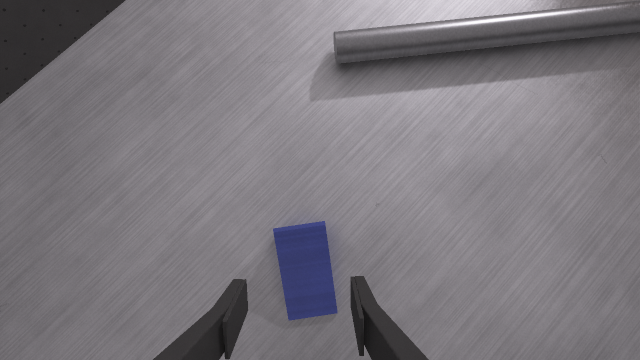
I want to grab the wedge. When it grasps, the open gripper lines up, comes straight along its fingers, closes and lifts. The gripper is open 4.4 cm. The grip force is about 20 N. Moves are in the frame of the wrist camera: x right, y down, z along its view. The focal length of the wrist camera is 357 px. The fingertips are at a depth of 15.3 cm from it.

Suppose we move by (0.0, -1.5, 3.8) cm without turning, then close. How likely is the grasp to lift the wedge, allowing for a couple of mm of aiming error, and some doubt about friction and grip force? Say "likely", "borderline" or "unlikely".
likely

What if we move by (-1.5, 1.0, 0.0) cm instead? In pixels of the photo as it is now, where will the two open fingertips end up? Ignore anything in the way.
(212, 318) and (315, 315)

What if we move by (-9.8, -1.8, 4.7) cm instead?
(88, 235) and (167, 233)

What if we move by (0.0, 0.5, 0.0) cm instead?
(247, 305) and (350, 302)

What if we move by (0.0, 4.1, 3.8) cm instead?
(261, 348) and (344, 345)

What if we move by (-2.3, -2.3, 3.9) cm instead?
(219, 228) and (301, 226)

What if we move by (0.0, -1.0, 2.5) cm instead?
(257, 258) and (346, 256)
